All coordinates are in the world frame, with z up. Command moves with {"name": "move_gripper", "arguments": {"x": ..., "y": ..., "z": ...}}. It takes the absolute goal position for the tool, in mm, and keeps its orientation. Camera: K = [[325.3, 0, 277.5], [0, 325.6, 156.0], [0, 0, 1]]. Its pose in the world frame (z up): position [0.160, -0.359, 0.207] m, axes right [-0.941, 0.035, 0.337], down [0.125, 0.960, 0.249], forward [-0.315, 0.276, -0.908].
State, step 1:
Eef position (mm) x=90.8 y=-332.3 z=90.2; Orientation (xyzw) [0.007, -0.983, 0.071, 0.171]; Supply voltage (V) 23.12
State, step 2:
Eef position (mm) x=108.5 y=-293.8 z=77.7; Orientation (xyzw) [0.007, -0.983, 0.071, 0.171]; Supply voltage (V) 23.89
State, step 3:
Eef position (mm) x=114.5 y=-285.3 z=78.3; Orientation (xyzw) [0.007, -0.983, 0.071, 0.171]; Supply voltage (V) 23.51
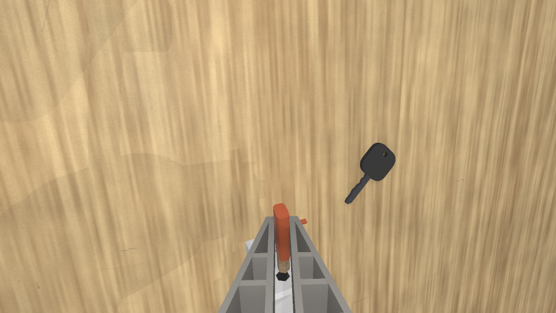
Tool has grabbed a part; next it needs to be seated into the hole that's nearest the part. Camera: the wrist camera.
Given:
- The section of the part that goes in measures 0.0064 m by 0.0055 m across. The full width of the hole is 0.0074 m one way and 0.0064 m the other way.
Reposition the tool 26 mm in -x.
{"name": "move_gripper", "arguments": {"x": 88.5, "y": -285.3, "z": 78.3}}

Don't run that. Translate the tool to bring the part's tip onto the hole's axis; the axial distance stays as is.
{"name": "move_gripper", "arguments": {"x": 114.5, "y": -285.6, "z": 76.8}}

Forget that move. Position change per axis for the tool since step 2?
x=6.0 y=8.5 z=0.6
